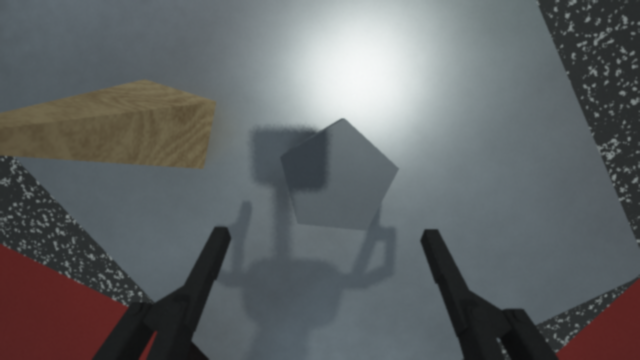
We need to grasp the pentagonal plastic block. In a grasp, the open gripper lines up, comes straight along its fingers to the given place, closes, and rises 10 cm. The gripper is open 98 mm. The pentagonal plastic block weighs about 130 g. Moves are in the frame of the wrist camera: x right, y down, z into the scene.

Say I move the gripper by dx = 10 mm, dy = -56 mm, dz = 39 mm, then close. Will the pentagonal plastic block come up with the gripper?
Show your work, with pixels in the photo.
Open fingertips: (266, 136) and (414, 136)
Their height above the table: 29 mm
Way in: clear.
The fingers overlap it by 8 mm from their tips.
They meet a corner or a slope.
That's too steep for friction to hold.
Answer: No.

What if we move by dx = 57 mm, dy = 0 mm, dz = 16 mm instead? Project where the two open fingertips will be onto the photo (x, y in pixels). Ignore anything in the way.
(338, 226) and (510, 228)

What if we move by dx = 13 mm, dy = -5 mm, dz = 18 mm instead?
(262, 217) and (431, 219)

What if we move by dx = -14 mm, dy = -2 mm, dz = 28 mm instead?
(224, 220) and (381, 222)

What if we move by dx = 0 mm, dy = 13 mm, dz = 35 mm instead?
(249, 241) and (399, 242)
